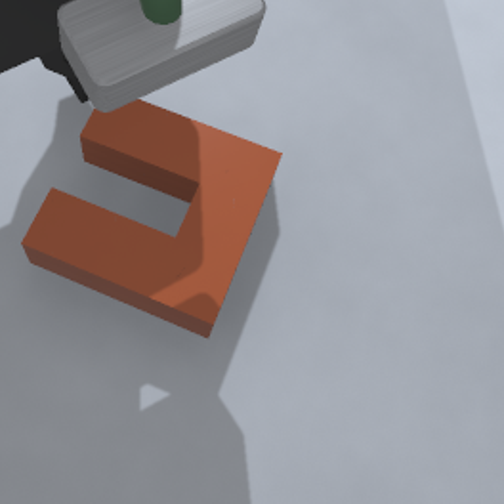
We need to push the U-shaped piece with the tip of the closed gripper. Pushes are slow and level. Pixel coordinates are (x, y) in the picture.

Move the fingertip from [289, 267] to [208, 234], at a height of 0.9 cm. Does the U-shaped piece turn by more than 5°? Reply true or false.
false
